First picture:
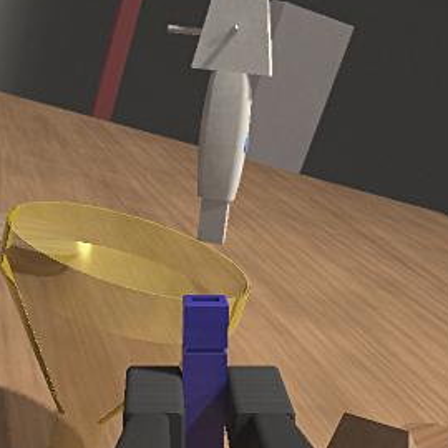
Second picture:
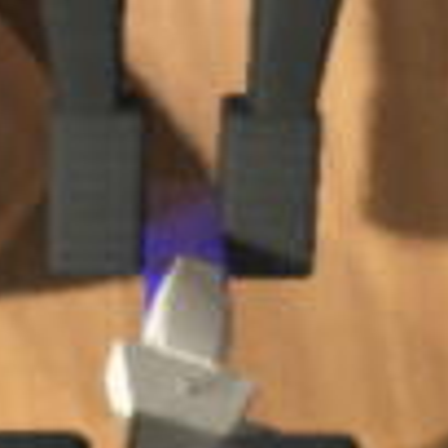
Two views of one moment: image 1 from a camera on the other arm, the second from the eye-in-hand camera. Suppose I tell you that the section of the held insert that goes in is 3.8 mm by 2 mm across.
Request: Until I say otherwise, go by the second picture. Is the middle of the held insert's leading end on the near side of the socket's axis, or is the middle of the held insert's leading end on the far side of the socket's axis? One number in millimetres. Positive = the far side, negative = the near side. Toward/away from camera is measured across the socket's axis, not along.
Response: -7
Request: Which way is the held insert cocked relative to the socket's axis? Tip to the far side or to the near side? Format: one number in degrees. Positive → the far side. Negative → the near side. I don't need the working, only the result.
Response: +1
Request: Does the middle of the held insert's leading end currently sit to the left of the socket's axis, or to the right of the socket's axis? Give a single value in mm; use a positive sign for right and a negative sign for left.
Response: +1
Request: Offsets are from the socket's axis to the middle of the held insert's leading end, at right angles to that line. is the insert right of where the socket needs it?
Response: yes
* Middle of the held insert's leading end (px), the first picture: (210, 241)
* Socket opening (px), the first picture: (205, 299)
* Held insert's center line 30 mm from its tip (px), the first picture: (238, 20)
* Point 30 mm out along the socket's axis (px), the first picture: (210, 104)
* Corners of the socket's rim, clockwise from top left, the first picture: (191, 296), (218, 296), (219, 301), (192, 301)
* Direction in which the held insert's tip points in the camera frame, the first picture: [-0.10, 0.93, 0.35]
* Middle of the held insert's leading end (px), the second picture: (197, 270)
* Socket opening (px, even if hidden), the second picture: (187, 302)
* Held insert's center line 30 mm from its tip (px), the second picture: (177, 415)
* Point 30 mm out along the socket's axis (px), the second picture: (205, 445)
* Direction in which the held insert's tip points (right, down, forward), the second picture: [0.11, -0.37, 0.92]
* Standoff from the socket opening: 11 mm
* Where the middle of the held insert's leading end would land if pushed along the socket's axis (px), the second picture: (191, 227)
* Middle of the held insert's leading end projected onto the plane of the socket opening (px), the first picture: (208, 313)
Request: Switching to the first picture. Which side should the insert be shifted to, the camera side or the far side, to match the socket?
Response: The far side, 7 mm.
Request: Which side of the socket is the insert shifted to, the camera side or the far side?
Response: The camera side, 7 mm.
